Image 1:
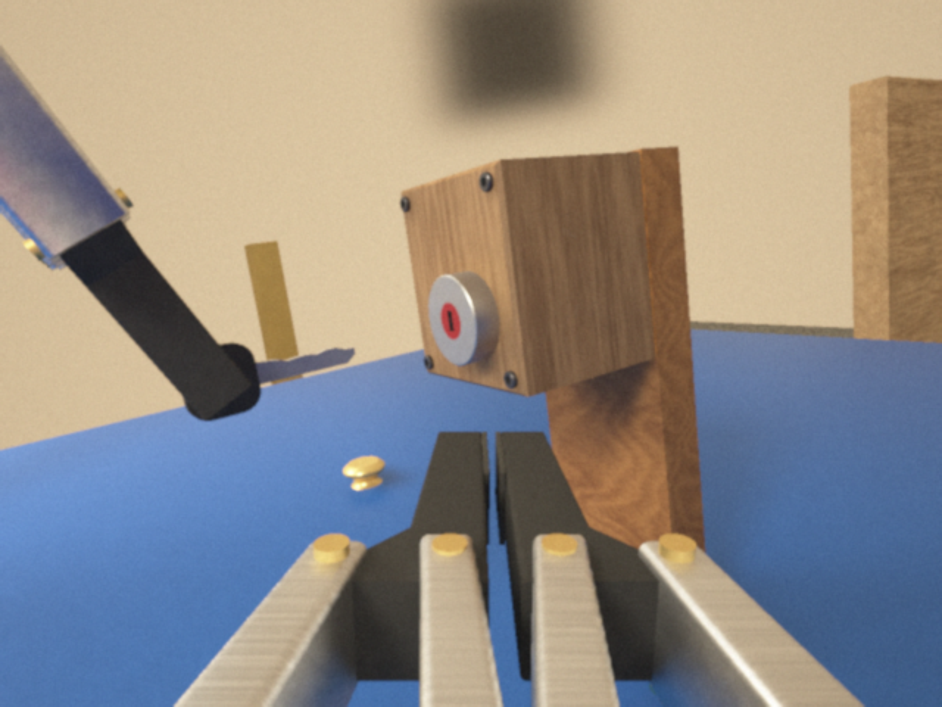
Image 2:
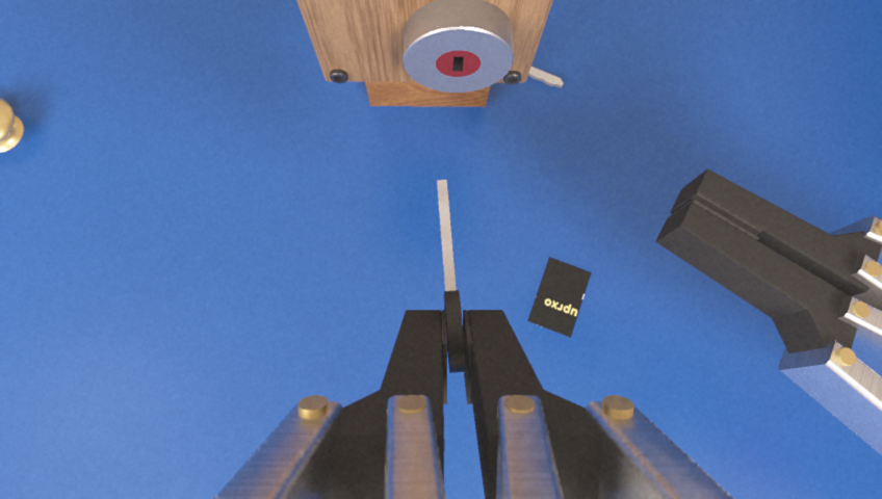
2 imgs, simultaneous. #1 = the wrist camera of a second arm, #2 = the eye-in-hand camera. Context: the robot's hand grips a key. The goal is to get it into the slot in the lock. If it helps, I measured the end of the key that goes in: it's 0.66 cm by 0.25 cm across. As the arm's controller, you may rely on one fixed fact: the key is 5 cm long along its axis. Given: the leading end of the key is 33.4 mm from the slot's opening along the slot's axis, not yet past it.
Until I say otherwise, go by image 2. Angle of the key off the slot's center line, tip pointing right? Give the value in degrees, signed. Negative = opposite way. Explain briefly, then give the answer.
Tip at (441, 181)
30 mm back along its center line: (450, 292)
If it were straight, that would be at (442, 292)
The difference has a component of 8.6 px right
At about 3.93 px/mm, that's 8.6 / 3.93 = 2.2 mm
Its back end leans asin(2.2 / 30) = 4° that way, so its tip points left
=> -4
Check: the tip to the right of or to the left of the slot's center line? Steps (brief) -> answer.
Tip at (441, 181), slot at (458, 64)
Gap along the axis ≈ 33.4 mm
Pushed straight in, it lands at (441, 70)
Its miss has a component of 16.5 px left
Scale that way ≈ 3.56 px/mm
Offset = 16.5 / 3.56 = 4.6 mm
=> Left
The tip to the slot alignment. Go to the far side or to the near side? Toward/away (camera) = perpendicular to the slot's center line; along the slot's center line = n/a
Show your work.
Image 2: tip at (441, 181), slot at (458, 64)
Image 1: tip at (353, 350), slot at (450, 321)
Let g be the gap along the axis, d the offset away from image 2's camera, and s the offset to the right in image 2
s ≈ -4.6 mm
In image 2 it looks 29.5 mm out along the axis: 0.83 g + 0.55 d + 0.01 s = 29.5
In image 1 it looks 2.6 mm across the axis (down is positive): 0.99 d + 0.1 s = 2.6
Solving: g = 33.5 mm, d = 3.1 mm
=> Near side
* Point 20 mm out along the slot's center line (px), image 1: (396, 332)
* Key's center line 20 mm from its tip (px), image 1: (291, 364)
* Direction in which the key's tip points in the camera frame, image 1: [0.80, -0.21, 0.57]
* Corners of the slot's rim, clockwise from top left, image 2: (453, 56), (464, 56), (462, 71), (452, 71)
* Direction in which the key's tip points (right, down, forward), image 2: [-0.07, -0.97, 0.24]
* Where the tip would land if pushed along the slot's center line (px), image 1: (445, 330)
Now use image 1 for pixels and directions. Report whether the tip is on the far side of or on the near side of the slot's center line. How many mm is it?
5.0 mm to the far side
